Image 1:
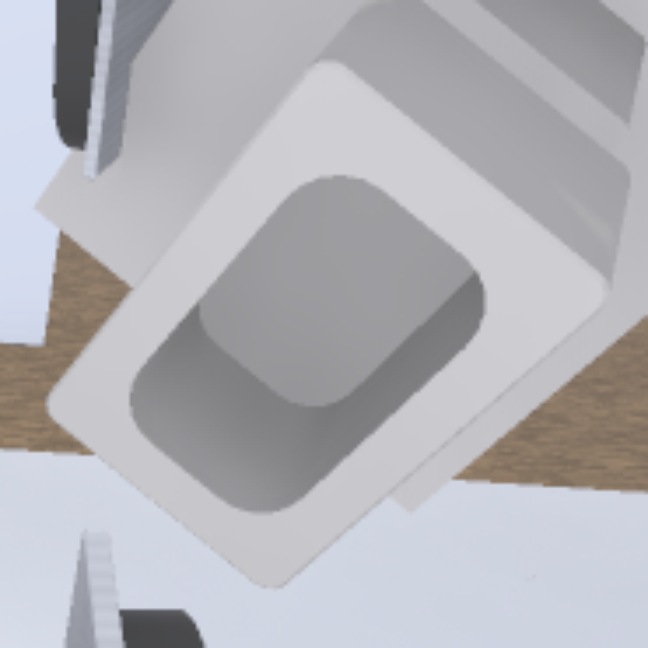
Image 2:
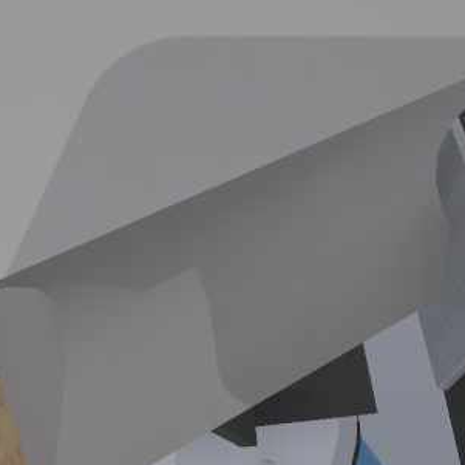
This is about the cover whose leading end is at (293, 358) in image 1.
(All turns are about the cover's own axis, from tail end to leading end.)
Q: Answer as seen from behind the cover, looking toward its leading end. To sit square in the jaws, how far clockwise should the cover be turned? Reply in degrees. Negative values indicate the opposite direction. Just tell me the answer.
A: 29

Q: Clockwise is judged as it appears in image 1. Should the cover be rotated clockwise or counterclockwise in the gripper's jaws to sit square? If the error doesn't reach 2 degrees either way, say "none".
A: Counterclockwise
